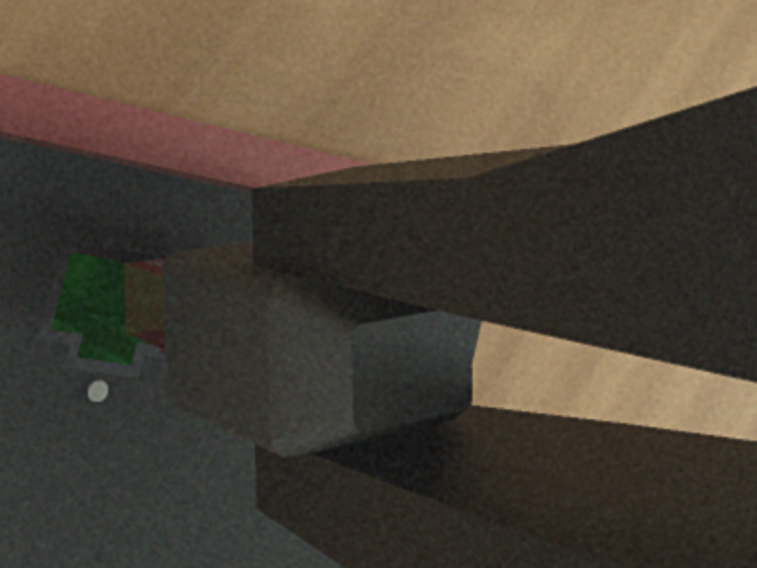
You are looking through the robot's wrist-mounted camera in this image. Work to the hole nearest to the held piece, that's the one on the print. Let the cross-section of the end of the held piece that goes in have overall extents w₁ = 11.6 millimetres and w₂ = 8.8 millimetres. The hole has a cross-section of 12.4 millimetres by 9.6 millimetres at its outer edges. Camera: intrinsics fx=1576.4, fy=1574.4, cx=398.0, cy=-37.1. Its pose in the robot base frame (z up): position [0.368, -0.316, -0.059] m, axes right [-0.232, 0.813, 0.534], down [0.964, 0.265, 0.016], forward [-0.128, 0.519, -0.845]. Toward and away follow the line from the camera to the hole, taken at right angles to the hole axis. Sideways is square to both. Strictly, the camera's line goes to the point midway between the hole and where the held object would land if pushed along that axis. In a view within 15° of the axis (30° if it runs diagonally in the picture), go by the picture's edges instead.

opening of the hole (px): [119, 300]
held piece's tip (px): [179, 290]
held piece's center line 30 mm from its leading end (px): [345, 345]
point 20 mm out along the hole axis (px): [209, 346]
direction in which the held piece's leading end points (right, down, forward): [-0.56, 0.02, 0.83]
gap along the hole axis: 3 mm
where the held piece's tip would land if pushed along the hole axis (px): [166, 283]
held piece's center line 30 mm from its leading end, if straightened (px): [335, 361]

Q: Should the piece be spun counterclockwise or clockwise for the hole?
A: Clockwise

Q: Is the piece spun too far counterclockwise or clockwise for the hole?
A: Counterclockwise

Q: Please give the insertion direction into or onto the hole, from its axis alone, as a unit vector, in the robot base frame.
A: [0.00, 0.00, -1.00]

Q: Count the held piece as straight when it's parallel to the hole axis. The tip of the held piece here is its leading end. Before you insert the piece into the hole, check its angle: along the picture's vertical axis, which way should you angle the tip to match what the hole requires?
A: Up

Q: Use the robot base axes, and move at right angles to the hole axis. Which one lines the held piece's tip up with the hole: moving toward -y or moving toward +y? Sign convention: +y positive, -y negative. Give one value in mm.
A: -4

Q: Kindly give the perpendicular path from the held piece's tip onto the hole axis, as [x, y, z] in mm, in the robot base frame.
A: [2.4, -4.4, 0.0]

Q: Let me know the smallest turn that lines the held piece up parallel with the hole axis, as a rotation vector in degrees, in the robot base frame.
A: [1, 3, 0]

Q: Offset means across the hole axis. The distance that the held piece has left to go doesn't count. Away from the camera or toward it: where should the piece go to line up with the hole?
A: Toward it
